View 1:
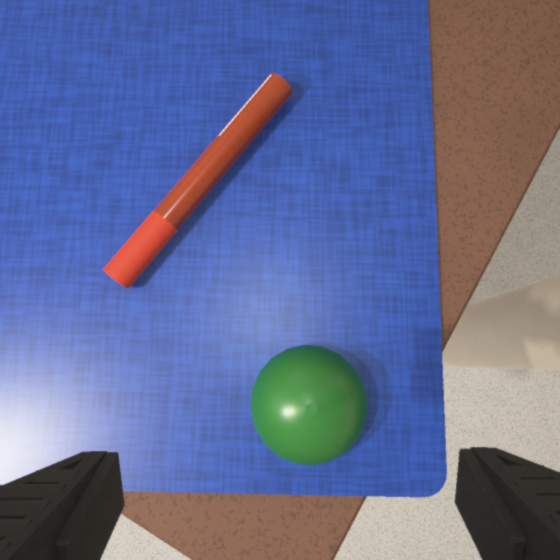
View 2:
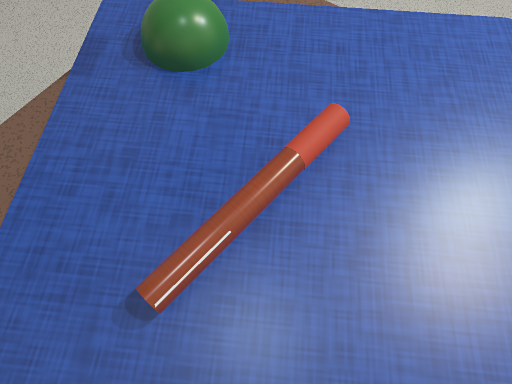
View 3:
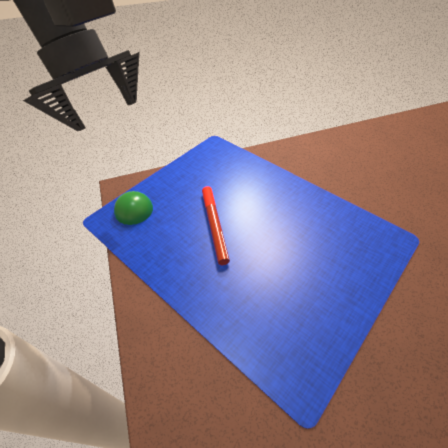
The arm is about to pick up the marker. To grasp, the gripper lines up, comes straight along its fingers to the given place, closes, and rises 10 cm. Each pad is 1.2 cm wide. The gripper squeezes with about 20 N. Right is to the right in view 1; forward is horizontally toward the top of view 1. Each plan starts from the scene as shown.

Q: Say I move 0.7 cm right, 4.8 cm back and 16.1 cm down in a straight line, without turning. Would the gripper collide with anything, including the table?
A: Yes.

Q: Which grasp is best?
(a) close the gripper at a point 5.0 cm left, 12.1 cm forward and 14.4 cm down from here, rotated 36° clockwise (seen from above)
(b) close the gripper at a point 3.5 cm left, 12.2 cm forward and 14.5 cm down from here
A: (a)

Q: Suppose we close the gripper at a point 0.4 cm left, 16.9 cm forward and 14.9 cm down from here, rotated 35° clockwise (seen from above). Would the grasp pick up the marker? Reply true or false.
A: true
